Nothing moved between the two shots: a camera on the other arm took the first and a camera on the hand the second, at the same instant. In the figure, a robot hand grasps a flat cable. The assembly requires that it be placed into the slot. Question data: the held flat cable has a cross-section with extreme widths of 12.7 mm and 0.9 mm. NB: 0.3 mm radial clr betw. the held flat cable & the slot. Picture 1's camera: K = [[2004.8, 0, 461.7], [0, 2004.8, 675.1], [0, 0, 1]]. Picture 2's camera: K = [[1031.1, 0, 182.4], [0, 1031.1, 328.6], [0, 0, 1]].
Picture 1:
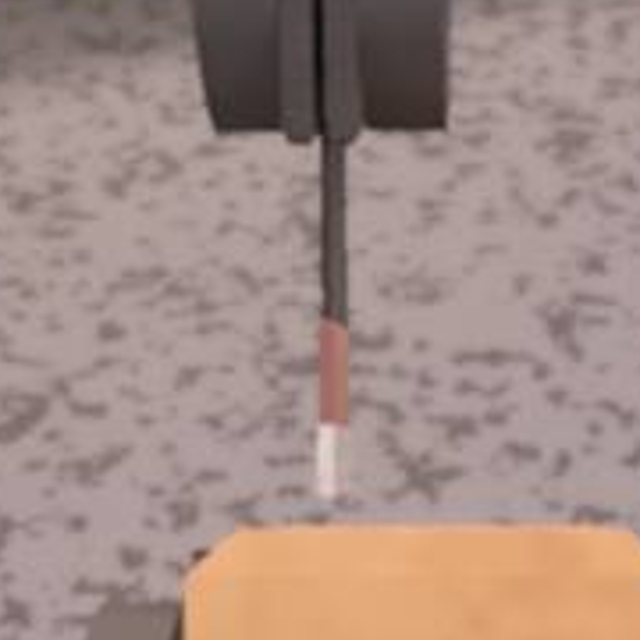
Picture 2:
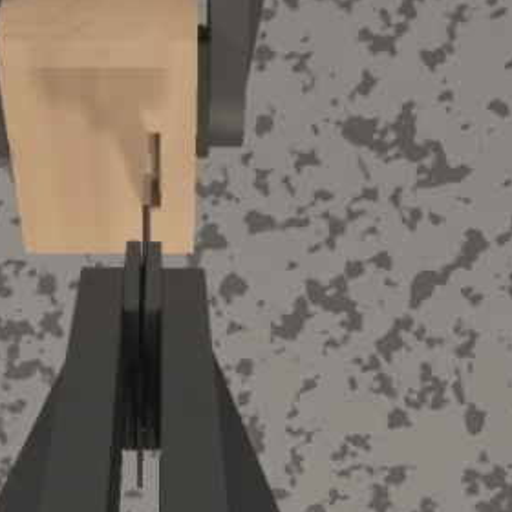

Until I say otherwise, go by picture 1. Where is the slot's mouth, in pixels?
(319, 528)
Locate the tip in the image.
(336, 493)
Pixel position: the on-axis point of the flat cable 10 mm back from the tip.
(335, 327)
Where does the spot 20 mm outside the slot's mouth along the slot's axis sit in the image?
(317, 191)
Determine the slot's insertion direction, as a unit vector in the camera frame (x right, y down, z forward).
[0.00, 1.00, 0.08]
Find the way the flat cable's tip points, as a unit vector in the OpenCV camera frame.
[0.00, 0.99, 0.11]
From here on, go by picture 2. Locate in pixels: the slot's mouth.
(154, 172)
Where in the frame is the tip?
(147, 191)
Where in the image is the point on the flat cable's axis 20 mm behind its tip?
(144, 298)
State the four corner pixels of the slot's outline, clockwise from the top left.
(148, 133), (159, 133), (160, 209), (150, 209)
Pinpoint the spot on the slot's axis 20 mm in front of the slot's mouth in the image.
(152, 280)
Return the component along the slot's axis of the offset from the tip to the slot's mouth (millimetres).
2
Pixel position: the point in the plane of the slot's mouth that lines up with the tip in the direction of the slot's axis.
(148, 181)
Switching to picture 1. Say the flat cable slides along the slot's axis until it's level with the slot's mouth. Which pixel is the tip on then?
(336, 528)
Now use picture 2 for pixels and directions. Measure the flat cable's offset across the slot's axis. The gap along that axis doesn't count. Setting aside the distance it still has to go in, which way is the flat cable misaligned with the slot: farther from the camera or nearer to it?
Farther
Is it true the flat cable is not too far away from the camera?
No
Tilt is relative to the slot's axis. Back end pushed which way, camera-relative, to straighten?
Away from the camera.
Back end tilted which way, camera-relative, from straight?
Toward the camera.
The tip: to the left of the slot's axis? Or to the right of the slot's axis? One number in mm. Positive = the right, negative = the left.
-1
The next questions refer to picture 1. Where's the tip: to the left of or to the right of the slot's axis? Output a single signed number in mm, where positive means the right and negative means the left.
1
